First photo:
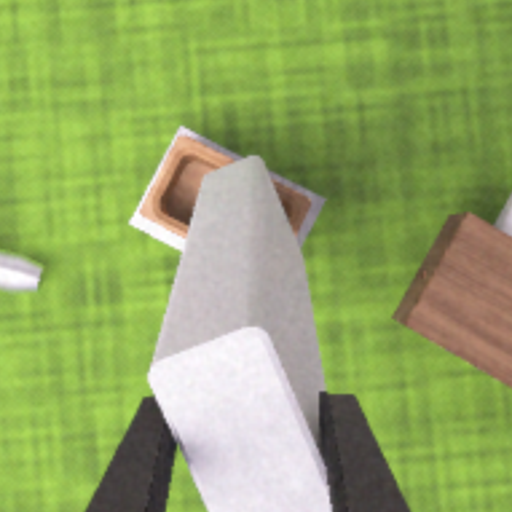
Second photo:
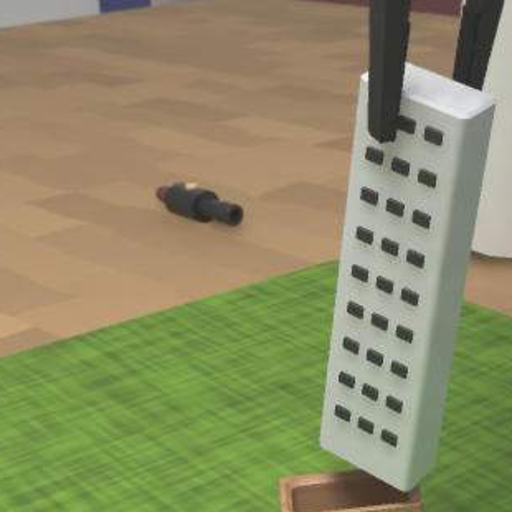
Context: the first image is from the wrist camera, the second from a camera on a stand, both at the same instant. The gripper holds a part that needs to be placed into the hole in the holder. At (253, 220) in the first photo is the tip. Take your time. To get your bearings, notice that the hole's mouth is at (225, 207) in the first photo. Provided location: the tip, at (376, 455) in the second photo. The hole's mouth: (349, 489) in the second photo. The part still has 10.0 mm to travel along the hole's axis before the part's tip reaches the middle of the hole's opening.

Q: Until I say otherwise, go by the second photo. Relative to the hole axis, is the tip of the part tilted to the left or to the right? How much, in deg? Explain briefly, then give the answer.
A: Tip at (376, 455)
50 mm back along its center line: (396, 317)
If it were straight, that would be at (369, 296)
The difference has a component of 25.0 px to the right
At about 3.58 px/mm, that's 25.0 / 3.58 = 7.0 mm
Its rear end leans asin(7.0 / 50) = 8° that way, so its tip points to the left
Answer: Left, 8°
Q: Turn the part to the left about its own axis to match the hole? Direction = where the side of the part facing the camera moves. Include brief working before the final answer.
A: Across its tip, its midline runs from (334, 433) to (419, 479)
Matched to the hole, that would run from (324, 456) to (427, 455)
So it's rolled about 41° to the left
Answer: No
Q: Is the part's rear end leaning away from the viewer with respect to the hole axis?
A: No
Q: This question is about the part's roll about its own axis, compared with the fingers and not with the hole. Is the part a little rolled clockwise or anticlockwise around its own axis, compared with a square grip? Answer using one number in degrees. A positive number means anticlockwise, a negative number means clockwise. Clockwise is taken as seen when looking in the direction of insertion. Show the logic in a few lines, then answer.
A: Across its tip, its midline runs from (334, 433) to (419, 479)
Square in the fingers, that would run from (348, 425) to (405, 487)
So it's rolled about 21° anticlockwise
Answer: +21
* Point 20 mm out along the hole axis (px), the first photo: (223, 203)
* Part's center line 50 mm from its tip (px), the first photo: (252, 282)
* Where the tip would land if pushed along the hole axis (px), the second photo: (377, 486)
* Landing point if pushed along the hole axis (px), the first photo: (253, 221)
